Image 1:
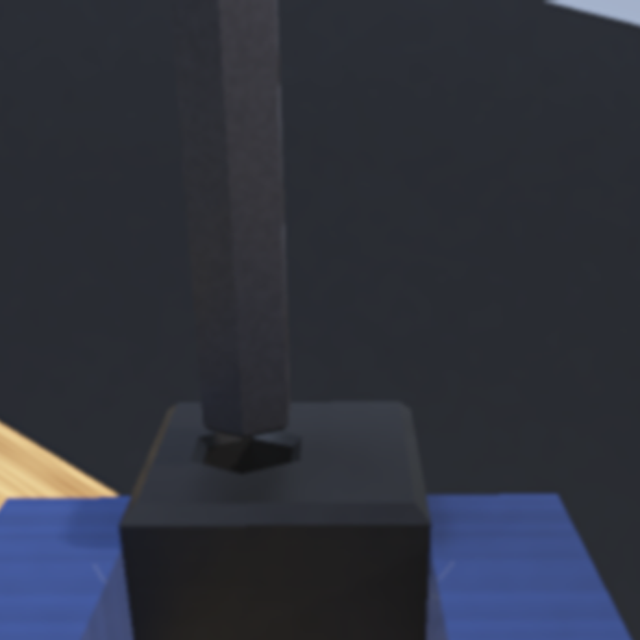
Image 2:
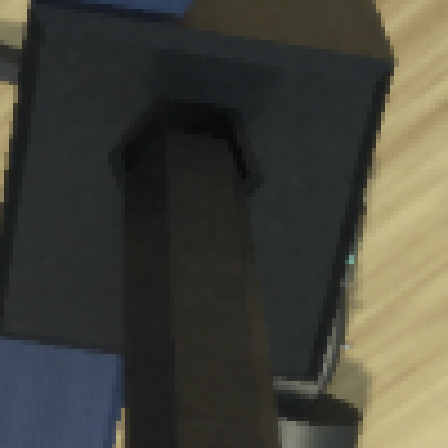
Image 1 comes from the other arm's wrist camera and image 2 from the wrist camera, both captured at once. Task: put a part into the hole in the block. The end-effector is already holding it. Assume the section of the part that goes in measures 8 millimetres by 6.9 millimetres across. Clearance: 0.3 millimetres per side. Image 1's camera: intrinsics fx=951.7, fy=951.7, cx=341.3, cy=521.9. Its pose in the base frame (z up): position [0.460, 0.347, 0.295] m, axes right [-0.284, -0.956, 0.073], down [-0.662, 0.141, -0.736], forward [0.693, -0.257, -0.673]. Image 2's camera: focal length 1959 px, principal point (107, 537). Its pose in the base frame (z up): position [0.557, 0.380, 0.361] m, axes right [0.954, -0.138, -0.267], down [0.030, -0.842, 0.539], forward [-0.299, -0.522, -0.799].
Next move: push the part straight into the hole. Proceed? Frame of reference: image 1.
Yes. It's lined up and straight, so push it straight in.
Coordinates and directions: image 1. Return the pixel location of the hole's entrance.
(247, 448)
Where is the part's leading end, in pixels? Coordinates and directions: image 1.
(248, 422)
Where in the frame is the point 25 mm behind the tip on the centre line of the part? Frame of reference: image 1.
(230, 95)
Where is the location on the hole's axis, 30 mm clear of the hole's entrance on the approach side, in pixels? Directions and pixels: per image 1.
(226, 54)
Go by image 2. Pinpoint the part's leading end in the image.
(186, 184)
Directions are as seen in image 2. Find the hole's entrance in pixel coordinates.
(185, 168)
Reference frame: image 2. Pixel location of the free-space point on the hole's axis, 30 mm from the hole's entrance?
(200, 380)
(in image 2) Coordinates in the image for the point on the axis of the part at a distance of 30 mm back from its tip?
(200, 404)
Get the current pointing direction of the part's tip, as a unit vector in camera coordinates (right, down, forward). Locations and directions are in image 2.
[0.01, -0.53, 0.85]
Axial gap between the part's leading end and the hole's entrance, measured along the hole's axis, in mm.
2.4 mm
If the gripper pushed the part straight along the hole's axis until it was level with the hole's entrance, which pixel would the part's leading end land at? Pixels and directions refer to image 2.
(185, 170)
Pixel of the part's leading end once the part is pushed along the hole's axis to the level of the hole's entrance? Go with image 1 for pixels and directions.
(249, 448)
